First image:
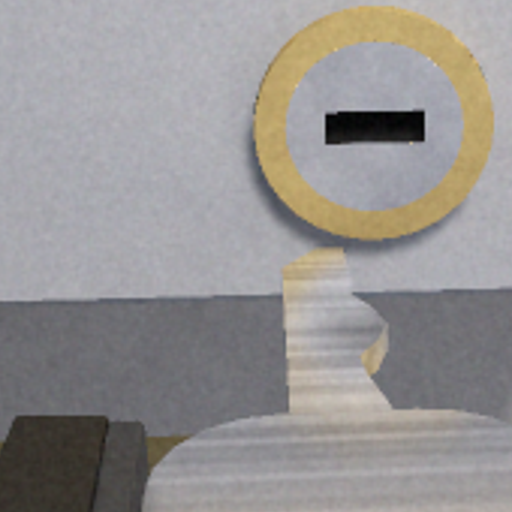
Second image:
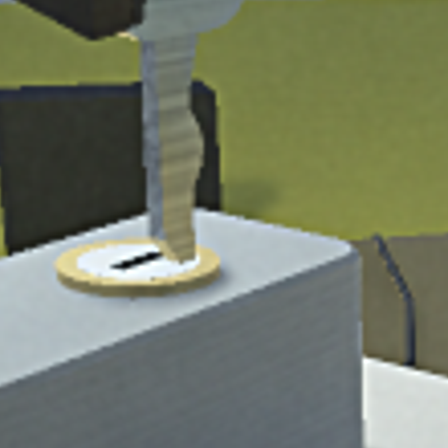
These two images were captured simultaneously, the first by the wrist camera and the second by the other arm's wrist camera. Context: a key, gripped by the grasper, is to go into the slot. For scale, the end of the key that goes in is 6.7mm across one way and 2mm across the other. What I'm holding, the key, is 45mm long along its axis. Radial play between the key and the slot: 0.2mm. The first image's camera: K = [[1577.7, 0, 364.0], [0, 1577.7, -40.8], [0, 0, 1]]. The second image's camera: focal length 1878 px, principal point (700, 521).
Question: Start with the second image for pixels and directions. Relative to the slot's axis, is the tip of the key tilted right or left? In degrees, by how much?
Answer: 1.1° left

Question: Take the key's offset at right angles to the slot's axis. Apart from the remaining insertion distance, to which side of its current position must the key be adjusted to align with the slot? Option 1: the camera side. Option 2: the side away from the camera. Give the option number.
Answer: 2

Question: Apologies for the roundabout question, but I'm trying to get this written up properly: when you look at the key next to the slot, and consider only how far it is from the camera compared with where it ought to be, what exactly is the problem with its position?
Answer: It's too close to the camera
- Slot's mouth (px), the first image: (374, 127)
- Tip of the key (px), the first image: (328, 261)
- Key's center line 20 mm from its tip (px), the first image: (346, 406)
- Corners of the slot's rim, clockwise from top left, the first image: (324, 112), (424, 110), (424, 142), (325, 144)
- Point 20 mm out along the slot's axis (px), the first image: (396, 238)
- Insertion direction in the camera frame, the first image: [-0.06, -0.22, 0.97]
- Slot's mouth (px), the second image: (138, 261)
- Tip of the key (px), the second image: (180, 260)
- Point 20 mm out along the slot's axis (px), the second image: (125, 75)
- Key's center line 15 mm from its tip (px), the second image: (174, 116)
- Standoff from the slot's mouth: 2.6 mm
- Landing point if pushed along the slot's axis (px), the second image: (182, 284)
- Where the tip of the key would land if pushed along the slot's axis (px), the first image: (327, 246)

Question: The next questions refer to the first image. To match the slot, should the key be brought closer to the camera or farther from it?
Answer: Closer

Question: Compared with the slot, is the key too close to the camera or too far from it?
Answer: Too far
